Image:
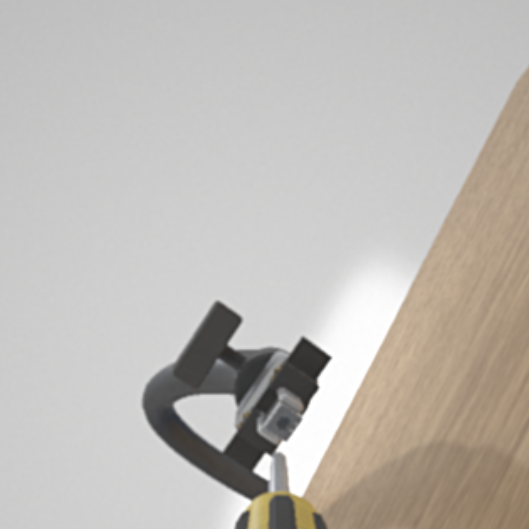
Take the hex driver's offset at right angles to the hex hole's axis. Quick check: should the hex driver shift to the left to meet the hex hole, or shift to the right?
It should shift to the right.
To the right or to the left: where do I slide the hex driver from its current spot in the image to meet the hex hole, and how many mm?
To the right, 5.1 mm
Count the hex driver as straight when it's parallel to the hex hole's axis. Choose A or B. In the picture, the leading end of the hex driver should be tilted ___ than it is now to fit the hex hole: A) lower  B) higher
B
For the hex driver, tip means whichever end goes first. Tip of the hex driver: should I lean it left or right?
Left.
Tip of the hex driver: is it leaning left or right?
Right.
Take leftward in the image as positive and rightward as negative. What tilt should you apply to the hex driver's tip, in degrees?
3°
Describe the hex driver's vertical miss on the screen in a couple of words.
Too far down
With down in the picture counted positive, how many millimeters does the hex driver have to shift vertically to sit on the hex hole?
-5.1 mm
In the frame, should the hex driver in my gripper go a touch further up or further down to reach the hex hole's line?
up
